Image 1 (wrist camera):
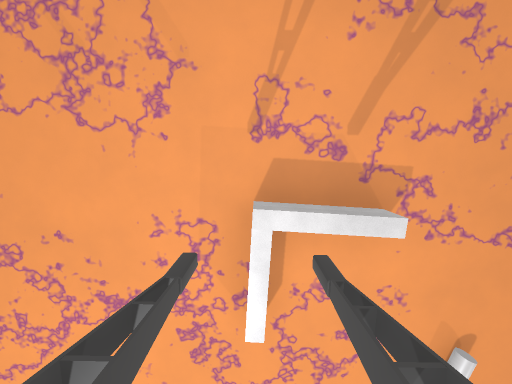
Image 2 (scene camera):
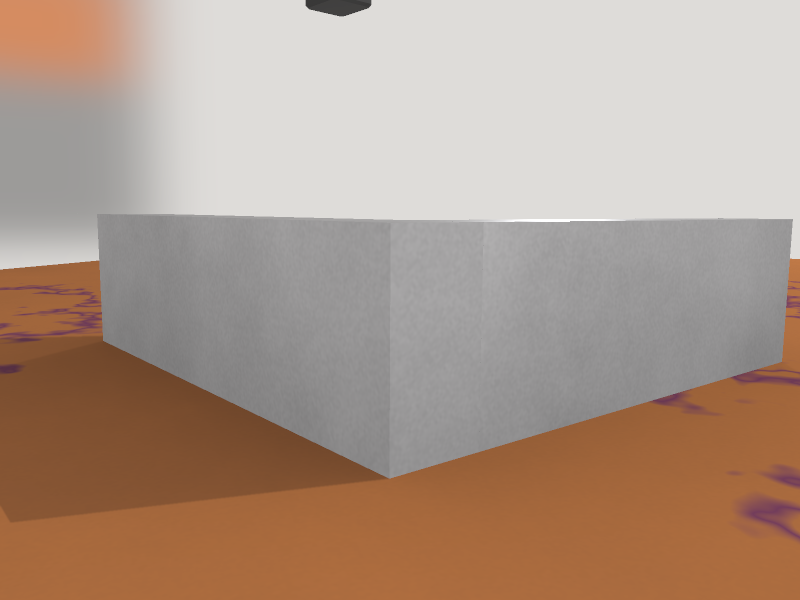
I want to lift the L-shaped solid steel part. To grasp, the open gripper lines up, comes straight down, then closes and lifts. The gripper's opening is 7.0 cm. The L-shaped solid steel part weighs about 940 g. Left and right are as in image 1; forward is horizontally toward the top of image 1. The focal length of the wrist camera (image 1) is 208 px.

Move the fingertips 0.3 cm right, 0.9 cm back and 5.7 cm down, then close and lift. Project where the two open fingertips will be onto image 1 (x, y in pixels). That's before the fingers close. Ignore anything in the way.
[220, 239] and [298, 240]

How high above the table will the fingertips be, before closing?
1.4 cm

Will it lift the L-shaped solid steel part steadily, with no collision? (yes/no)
yes
